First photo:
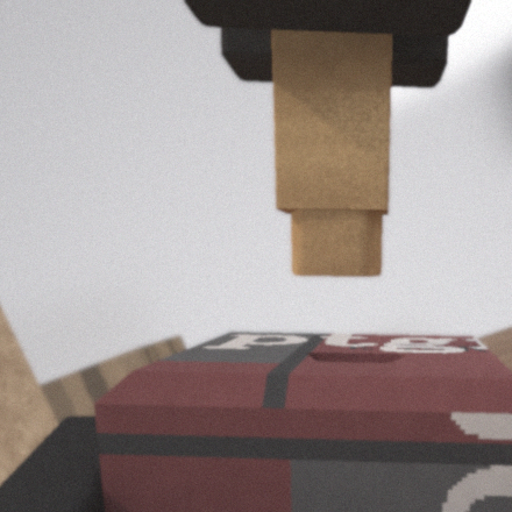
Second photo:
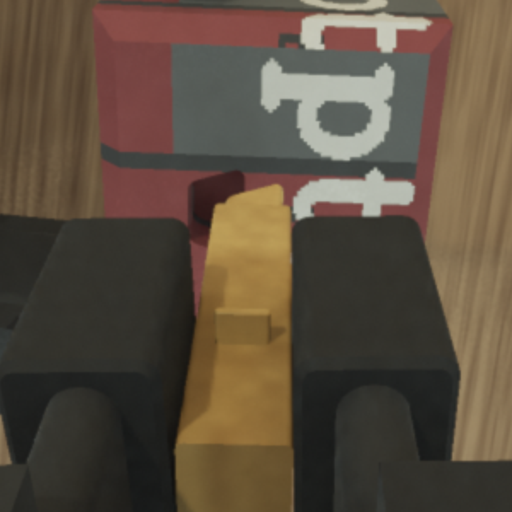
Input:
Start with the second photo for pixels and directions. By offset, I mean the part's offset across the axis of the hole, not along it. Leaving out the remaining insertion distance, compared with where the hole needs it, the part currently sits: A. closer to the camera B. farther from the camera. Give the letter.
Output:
A
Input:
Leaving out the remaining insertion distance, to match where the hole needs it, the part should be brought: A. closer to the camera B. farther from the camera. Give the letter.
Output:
B
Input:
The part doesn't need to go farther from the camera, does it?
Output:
Yes, it does.
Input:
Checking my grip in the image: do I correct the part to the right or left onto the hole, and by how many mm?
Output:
Left, 4 mm
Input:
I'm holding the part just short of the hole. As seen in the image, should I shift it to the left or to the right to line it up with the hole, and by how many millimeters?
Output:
To the left, 4 mm
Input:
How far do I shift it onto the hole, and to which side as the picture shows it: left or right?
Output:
4 mm to the left
